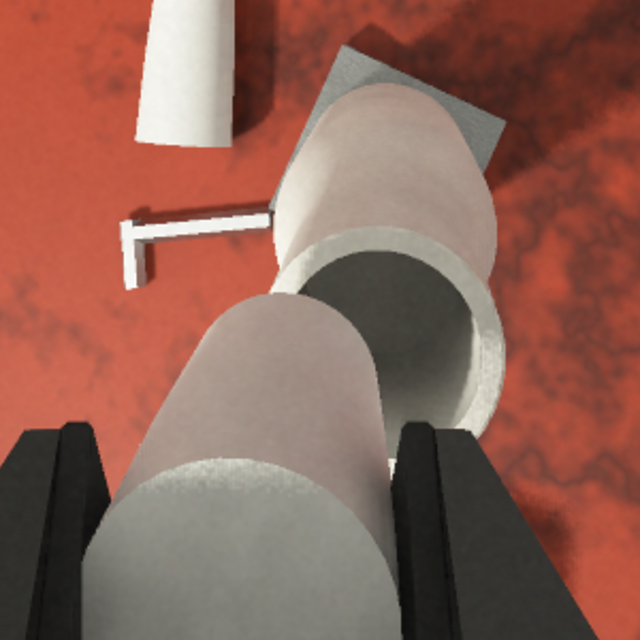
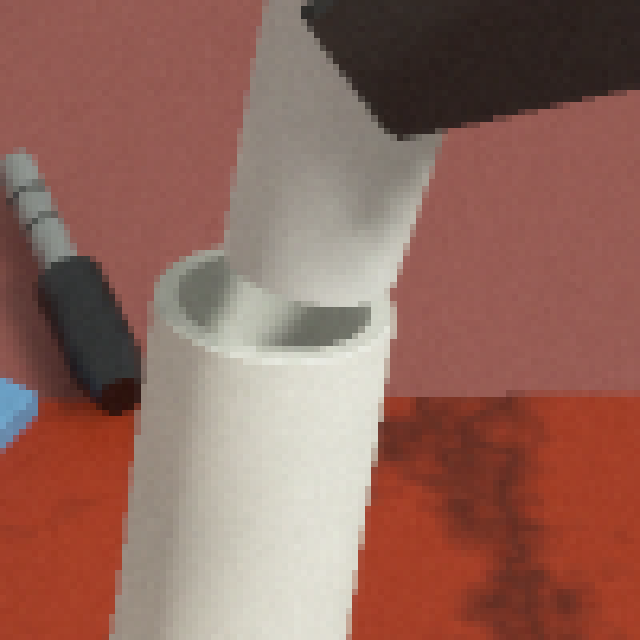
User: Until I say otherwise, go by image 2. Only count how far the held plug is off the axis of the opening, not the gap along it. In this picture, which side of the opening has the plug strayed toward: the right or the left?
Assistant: It has strayed toward the right.

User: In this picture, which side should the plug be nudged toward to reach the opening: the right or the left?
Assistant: It should be nudged toward the left.

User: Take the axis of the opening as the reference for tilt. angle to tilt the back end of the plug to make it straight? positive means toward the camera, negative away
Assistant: +1.6°

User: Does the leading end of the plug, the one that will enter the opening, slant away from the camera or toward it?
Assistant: toward

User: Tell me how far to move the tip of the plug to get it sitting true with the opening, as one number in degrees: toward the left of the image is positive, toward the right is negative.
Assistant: -5.3°

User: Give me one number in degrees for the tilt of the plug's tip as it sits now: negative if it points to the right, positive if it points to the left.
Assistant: +5.3°

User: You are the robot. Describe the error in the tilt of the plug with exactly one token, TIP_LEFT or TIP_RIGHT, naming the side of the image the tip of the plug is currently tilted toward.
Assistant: TIP_LEFT

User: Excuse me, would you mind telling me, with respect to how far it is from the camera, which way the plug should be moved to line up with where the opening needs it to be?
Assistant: Farther from the camera

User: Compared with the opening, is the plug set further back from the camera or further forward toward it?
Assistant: Further forward
